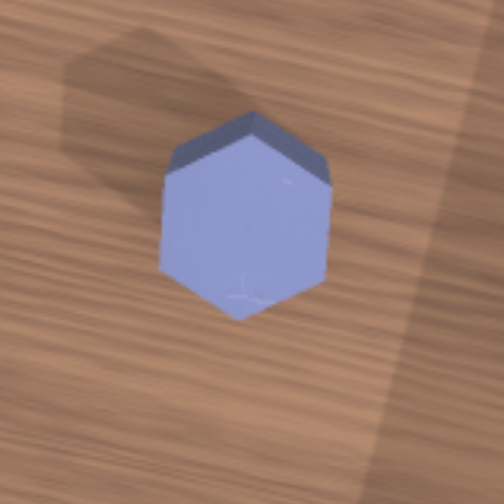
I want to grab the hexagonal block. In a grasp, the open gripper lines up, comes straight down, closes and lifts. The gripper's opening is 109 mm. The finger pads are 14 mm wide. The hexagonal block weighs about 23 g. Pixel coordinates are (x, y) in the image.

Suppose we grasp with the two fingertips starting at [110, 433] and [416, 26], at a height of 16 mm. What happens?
It's held firmly, and lifts cleanly.
